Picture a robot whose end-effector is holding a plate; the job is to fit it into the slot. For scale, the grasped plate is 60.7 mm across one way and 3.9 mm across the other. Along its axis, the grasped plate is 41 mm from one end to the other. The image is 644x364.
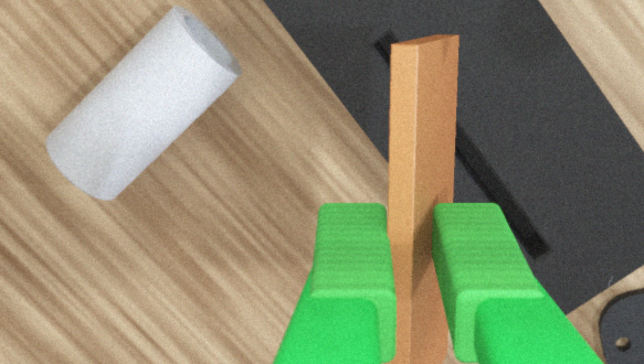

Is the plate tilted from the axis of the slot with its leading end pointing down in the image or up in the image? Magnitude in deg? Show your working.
Leading end at (442, 199)
30 mm back along its center line: (413, 236)
If it were straight, that would be at (448, 249)
The difference has a component of 11.9 px up in the image
At about 6.0 px/mm, that's 11.9 / 6.0 = 2.0 mm
Its back end leans asin(2.0 / 30) = 4° that way, so its leading end points down in the image
Answer: 4° down
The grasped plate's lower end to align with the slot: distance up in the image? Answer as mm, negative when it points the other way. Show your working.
Leading end at (442, 199), slot at (463, 150)
Gap along the axis ≈ 34.7 mm
Pushed straight in, it lands at (438, 157)
Its miss has a component of 7.0 px down in the image
Scale that way ≈ 4.41 px/mm
Offset = 7.0 / 4.41 = 1.6 mm
Answer: 1.6
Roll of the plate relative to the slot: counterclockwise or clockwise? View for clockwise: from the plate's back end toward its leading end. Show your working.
Across its leading end, its midline runs from (432, 198) to (453, 199)
Matched to the slot, that would run from (434, 204) to (451, 193)
So it's rolled about 37° clockwise
Answer: clockwise
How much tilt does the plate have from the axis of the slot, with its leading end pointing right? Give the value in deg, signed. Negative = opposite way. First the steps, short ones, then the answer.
Leading end at (442, 199)
30 mm back along its center line: (413, 236)
If it were straight, that would be at (448, 249)
The difference has a component of 35.7 px left
At about 6.34 px/mm, that's 35.7 / 6.34 = 5.6 mm
Its back end leans asin(5.6 / 30) = 11° that way, so its leading end points right
Answer: 11
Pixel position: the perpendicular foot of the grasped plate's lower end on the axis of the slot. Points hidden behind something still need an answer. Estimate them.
(473, 191)
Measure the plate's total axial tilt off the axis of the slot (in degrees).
11
